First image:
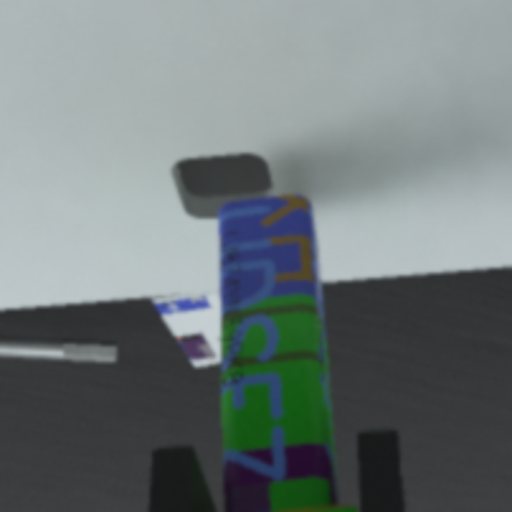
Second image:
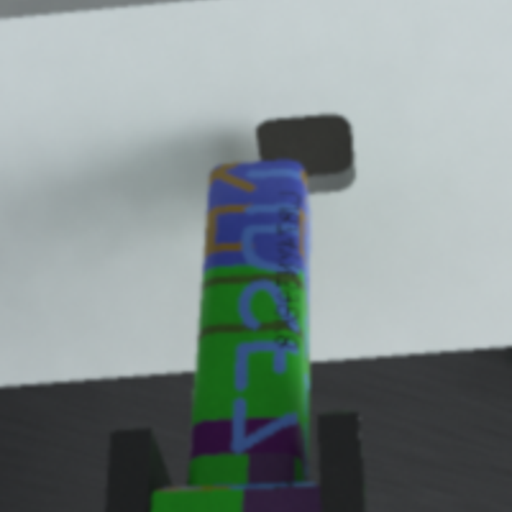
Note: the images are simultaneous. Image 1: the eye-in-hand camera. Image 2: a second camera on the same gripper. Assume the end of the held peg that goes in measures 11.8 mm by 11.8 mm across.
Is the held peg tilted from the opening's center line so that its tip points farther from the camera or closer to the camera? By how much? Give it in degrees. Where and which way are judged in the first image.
farther, 7 degrees
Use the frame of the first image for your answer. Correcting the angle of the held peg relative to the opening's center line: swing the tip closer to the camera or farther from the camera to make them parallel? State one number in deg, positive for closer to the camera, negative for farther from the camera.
7
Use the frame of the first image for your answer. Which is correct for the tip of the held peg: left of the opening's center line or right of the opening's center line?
right
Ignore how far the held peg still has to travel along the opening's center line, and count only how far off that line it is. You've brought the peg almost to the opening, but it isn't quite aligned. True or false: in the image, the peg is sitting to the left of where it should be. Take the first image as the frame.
False
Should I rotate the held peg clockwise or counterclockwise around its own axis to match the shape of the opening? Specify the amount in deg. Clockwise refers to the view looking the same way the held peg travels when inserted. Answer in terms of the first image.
0 degrees
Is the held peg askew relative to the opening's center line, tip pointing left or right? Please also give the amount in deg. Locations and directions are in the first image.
left, 1 degree
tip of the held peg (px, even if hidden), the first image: (269, 226)
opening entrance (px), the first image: (224, 187)
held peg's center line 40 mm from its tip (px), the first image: (282, 496)
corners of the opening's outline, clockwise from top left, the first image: (166, 160), (265, 151), (279, 213), (187, 221)
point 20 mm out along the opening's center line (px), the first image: (224, 317)
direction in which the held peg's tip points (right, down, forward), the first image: [-0.07, -0.84, 0.54]
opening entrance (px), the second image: (305, 156)
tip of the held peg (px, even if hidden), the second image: (261, 191)
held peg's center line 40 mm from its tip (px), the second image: (250, 468)
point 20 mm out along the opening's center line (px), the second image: (309, 264)
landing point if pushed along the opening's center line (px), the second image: (261, 158)
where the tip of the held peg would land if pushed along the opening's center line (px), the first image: (268, 185)
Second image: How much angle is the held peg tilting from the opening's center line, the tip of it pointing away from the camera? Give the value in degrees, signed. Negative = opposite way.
-7
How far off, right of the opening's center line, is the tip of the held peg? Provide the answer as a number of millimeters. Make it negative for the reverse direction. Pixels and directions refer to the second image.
-6
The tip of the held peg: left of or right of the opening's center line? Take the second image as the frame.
left
